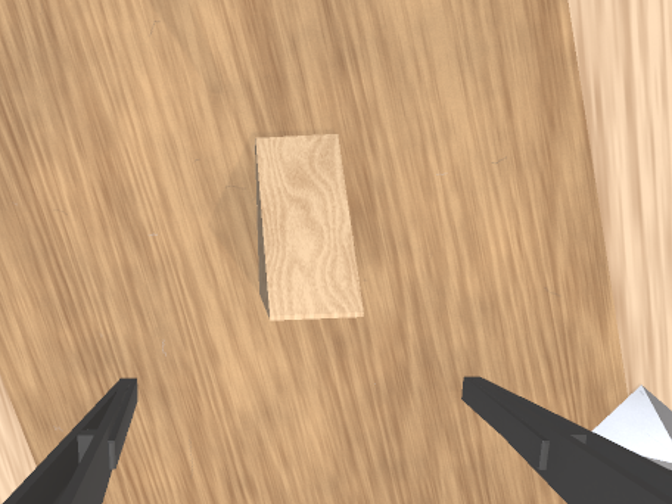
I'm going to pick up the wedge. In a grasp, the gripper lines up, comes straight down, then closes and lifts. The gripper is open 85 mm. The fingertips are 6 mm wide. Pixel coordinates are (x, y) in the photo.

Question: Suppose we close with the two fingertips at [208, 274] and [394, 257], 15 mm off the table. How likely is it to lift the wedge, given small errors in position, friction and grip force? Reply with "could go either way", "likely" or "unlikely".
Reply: likely
